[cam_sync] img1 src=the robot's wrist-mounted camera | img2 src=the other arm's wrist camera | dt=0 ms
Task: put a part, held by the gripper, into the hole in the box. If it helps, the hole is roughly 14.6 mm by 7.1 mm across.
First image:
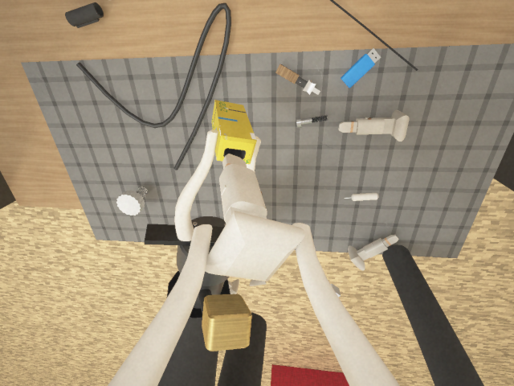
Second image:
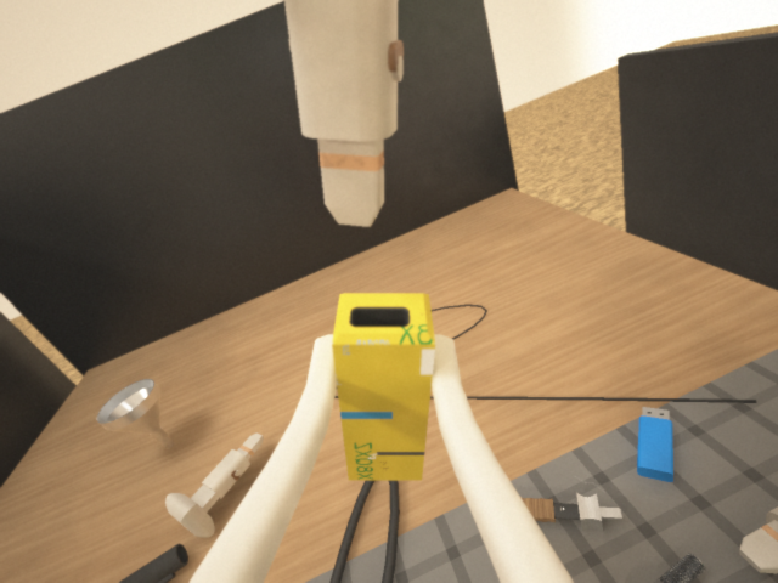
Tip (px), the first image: (233, 157)
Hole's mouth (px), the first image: (234, 154)
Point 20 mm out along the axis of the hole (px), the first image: (238, 169)
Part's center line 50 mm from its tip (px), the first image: (244, 212)
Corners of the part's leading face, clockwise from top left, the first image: (228, 153), (240, 157), (237, 162), (225, 158)
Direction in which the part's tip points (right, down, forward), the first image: [-0.18, -0.62, 0.76]
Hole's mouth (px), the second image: (379, 316)
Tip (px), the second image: (355, 221)
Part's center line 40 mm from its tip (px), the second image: (344, 27)
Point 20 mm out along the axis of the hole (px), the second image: (378, 250)
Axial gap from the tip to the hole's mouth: 22.3 mm
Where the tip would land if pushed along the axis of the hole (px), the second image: (359, 293)
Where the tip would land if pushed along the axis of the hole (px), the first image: (229, 140)
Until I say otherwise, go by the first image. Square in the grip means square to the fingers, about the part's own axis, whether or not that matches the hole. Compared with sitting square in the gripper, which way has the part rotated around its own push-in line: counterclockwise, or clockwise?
It has rotated clockwise, by 28 degrees.
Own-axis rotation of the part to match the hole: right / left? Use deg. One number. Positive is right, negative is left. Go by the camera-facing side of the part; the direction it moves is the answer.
-13
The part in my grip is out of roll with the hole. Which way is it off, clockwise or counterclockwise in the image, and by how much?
Clockwise, by 13°.
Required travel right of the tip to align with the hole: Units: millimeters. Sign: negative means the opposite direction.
1.6
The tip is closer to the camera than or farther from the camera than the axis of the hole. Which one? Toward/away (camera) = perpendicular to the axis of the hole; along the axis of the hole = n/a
Closer
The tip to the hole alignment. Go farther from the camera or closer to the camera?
Farther
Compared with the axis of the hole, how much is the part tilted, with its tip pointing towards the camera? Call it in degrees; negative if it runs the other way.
-1
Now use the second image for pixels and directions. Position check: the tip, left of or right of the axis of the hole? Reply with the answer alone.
Left
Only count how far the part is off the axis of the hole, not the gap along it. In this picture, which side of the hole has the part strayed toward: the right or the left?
It has strayed toward the left.
